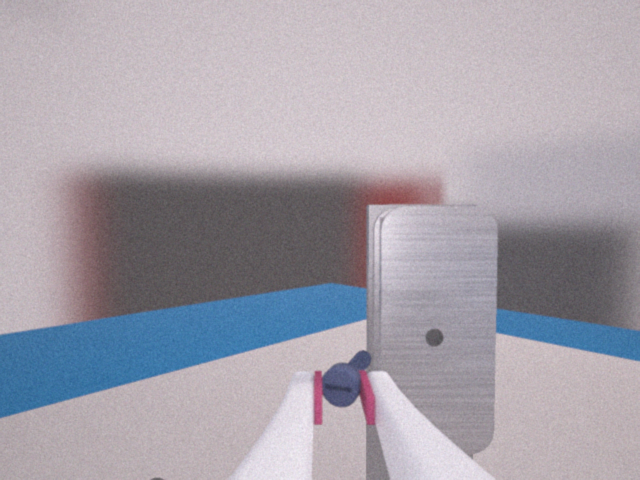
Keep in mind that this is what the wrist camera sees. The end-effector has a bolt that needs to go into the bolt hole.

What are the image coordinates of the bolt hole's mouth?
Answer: [434, 337]
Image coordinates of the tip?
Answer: [363, 358]
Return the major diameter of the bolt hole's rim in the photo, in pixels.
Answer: 18 px
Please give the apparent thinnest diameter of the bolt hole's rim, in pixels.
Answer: 18 px
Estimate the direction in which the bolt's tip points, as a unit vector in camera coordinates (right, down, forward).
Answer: [0.33, 0.01, 0.94]
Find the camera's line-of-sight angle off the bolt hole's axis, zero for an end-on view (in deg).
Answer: 22.8°
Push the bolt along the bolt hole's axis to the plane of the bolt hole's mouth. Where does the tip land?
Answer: [363, 357]
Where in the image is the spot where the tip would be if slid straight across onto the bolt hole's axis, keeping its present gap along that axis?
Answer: [435, 338]
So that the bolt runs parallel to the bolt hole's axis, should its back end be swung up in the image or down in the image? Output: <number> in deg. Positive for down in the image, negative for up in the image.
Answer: +3.2
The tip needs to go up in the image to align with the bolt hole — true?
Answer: Yes
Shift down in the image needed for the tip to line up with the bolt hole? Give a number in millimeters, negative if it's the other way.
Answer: -7.1
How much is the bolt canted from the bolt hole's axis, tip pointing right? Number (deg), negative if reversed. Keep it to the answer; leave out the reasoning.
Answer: +19.3
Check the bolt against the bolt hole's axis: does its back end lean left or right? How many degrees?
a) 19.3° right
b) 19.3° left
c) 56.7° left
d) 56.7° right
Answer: b
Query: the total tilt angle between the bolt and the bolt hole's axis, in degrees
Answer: 19.6°
